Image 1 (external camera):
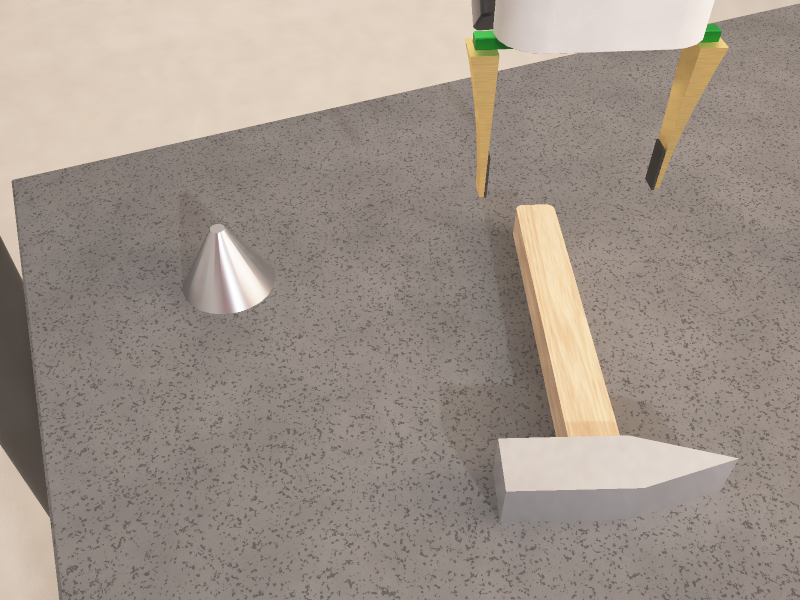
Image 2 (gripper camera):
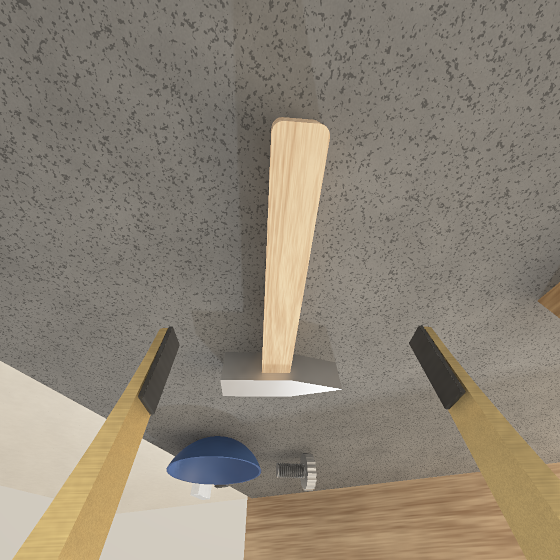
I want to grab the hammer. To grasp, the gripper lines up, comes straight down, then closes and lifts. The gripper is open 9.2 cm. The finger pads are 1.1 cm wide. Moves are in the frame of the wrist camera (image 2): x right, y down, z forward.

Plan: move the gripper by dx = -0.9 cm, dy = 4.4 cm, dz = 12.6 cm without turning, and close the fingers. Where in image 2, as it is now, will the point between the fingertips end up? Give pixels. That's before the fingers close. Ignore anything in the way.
[277, 351]

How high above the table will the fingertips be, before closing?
0.9 cm

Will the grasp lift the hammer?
Yes
